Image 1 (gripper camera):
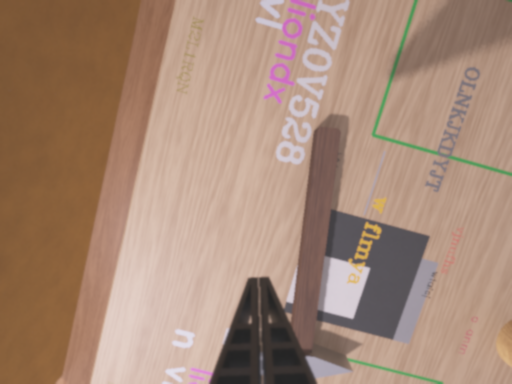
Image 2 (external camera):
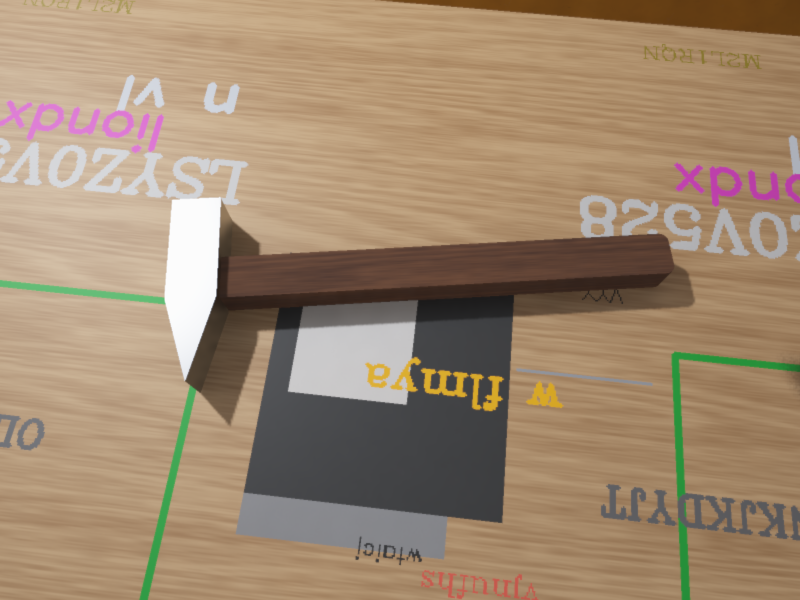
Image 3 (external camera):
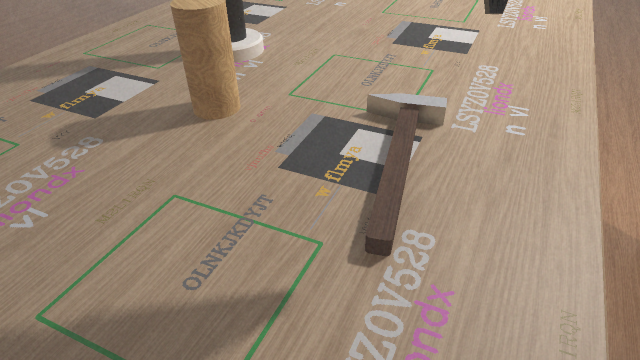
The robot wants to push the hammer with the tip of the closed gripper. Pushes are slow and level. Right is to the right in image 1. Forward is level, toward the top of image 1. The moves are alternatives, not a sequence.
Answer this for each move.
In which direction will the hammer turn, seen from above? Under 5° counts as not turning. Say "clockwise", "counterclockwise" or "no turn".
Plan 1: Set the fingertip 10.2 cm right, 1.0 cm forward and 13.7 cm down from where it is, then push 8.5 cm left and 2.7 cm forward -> counterclockwise
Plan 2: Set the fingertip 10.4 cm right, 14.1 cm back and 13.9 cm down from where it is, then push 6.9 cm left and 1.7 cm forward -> clockwise
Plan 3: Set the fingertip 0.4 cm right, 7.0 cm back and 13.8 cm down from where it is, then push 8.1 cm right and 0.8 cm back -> clockwise
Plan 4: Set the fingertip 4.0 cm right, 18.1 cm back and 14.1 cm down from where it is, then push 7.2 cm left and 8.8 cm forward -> clockwise
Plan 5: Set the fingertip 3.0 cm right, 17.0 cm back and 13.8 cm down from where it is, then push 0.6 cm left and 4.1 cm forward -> clockwise
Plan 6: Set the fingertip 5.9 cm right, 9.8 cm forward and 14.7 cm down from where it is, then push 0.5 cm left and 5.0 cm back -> no turn
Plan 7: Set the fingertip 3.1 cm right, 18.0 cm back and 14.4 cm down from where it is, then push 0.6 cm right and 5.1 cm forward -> no turn
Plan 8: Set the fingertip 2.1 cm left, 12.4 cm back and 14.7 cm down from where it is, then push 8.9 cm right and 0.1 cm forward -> counterclockwise
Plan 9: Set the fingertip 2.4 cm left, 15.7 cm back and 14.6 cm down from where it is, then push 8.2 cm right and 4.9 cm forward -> no turn
